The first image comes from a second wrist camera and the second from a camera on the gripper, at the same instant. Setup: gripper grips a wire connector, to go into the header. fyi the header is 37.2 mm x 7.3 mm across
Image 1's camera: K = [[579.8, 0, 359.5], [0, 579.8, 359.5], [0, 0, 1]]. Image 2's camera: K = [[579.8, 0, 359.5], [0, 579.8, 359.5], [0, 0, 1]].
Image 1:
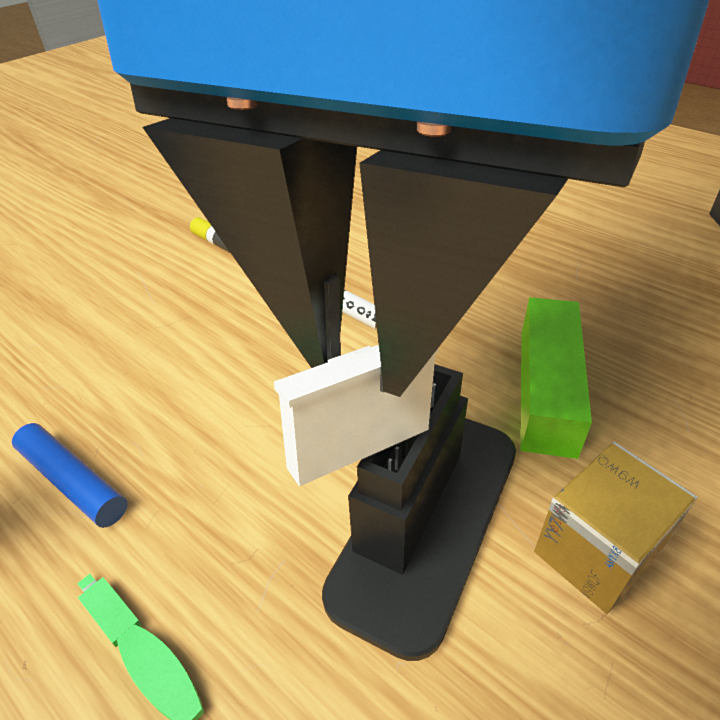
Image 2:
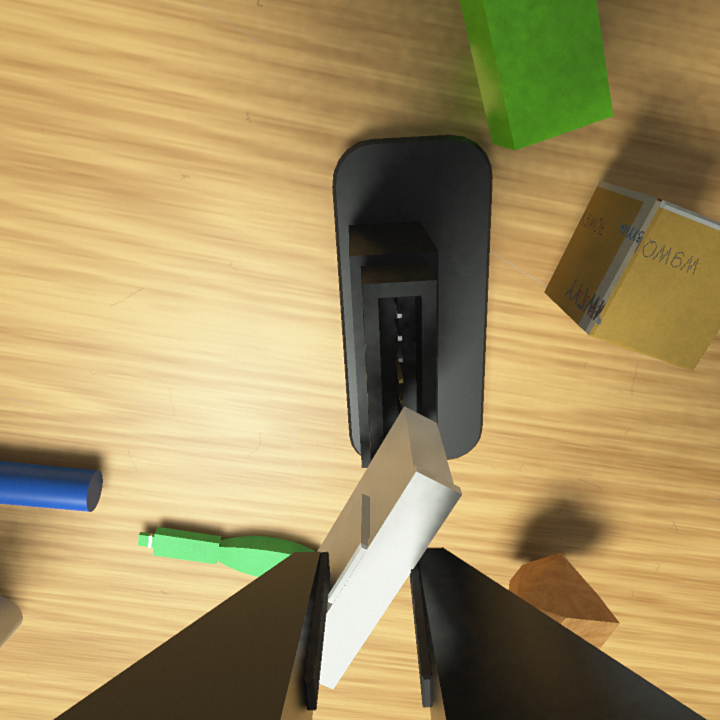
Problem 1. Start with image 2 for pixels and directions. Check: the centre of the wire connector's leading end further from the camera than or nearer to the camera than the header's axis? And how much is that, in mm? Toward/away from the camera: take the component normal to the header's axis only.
Further, 18.0 mm
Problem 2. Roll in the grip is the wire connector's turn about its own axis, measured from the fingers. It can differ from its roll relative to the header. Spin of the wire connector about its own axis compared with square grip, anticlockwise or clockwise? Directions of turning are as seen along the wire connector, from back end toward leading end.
Clockwise
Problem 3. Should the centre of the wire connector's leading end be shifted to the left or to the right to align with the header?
Right
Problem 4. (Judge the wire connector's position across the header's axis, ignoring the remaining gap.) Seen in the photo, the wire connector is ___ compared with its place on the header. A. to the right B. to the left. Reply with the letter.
B
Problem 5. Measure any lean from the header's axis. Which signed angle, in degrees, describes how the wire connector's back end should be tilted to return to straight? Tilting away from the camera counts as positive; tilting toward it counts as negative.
+8°
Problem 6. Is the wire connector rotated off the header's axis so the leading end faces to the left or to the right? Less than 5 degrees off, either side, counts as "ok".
ok
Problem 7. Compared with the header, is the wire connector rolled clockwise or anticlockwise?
Clockwise
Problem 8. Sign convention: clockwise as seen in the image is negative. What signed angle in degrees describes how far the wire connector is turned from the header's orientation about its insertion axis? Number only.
-31
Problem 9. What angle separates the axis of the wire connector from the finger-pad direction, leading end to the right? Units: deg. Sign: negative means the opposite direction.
0
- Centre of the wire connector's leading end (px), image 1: (360, 449)
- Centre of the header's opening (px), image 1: (413, 416)
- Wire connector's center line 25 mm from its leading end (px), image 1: (360, 367)
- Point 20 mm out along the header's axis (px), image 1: (416, 362)
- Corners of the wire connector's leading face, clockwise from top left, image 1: (287, 468), (412, 415), (428, 430), (299, 487)
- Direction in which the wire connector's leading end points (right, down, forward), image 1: [0.00, 0.81, 0.59]
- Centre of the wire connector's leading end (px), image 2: (371, 493)
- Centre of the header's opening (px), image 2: (402, 395)
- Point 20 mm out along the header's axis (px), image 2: (413, 457)
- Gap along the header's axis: 3.7 mm
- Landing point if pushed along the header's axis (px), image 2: (370, 482)
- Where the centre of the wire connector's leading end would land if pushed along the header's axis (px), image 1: (360, 458)
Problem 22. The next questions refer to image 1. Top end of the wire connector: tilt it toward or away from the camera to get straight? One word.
toward
